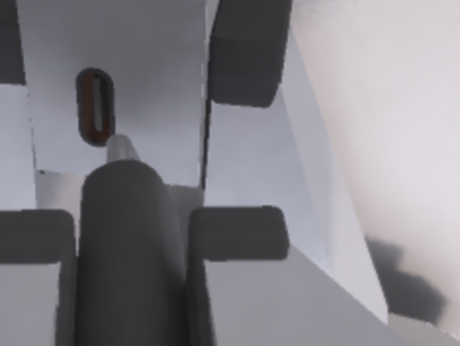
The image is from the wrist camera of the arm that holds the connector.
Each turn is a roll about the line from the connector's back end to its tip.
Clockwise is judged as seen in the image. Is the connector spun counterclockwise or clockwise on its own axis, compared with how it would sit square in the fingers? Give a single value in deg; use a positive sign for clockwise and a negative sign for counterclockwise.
-23.2

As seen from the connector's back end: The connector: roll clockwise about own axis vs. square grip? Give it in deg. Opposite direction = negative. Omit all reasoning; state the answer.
-23.2
